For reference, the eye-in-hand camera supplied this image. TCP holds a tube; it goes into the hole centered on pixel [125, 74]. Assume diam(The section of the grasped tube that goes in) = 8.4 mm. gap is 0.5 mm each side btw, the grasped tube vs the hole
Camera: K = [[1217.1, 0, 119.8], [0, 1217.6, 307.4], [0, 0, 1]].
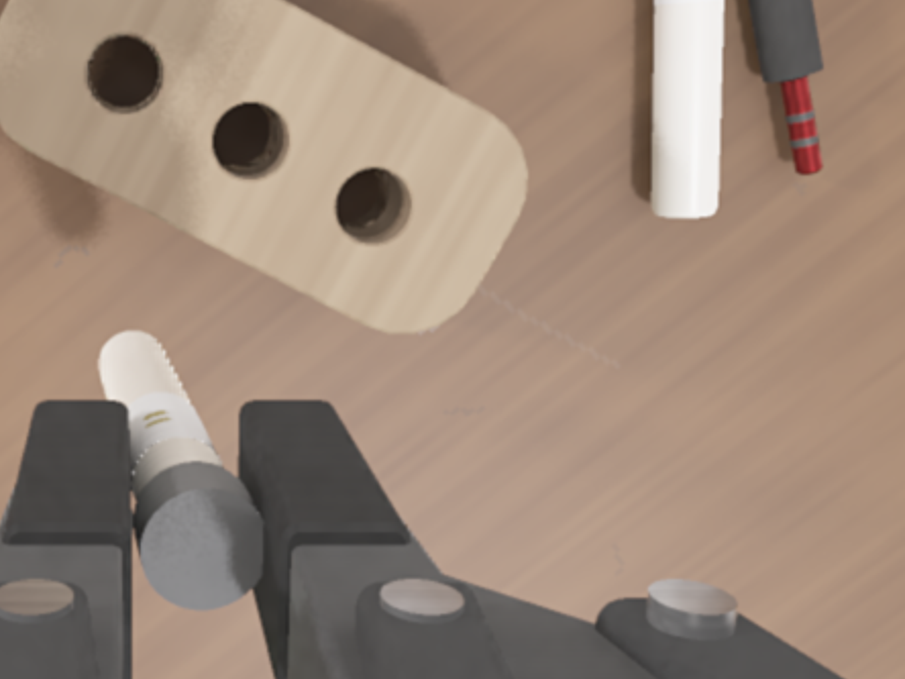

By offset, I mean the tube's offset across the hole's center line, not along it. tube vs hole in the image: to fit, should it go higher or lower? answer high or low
high
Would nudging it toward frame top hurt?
No
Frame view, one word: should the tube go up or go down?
up
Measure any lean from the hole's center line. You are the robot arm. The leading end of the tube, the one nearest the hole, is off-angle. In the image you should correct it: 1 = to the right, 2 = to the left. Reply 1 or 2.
1
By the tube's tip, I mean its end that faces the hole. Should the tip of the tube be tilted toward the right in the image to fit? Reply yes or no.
yes
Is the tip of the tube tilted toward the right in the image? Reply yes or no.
no
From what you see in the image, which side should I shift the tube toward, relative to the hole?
The left
